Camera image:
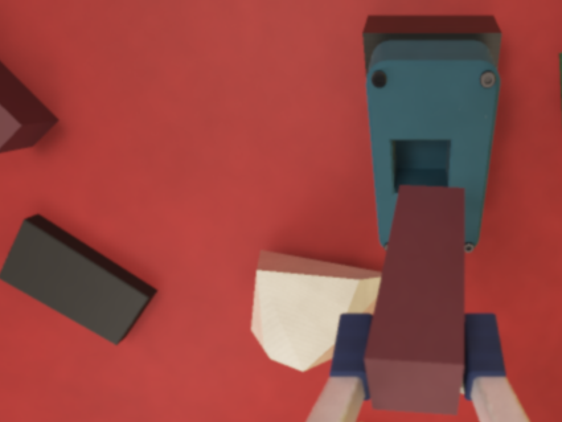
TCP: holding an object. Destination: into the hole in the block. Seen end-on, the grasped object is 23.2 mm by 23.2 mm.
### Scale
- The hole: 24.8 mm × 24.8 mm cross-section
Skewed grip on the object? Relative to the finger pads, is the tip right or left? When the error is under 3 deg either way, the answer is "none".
right
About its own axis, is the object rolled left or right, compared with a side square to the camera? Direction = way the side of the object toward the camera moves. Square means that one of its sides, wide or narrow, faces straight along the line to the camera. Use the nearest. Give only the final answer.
left
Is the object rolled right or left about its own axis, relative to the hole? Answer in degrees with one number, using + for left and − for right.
0.0
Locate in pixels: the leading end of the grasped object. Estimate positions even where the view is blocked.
(431, 214)
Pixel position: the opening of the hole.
(421, 168)
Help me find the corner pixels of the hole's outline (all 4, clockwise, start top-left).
(392, 141), (451, 141), (447, 194), (394, 194)
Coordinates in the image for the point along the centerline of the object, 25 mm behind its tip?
(427, 256)
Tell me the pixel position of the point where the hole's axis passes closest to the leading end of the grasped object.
(421, 217)
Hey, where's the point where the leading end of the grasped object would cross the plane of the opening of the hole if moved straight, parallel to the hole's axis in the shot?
(429, 165)
